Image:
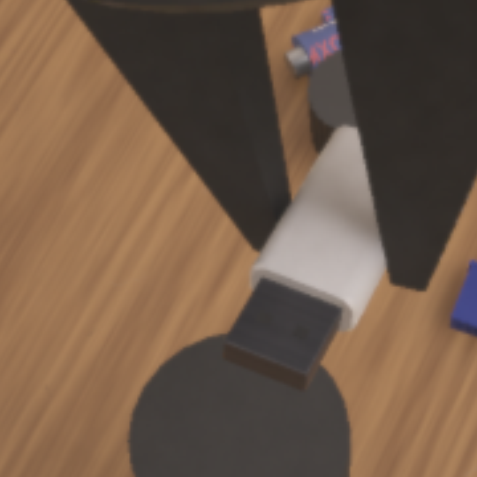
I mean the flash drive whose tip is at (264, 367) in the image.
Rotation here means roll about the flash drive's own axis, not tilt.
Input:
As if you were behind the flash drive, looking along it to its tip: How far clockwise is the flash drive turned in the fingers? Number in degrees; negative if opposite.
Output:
-12.3
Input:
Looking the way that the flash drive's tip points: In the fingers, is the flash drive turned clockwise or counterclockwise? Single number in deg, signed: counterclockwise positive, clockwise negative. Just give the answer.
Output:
12.3
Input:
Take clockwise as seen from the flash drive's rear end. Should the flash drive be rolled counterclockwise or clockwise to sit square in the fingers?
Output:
Clockwise
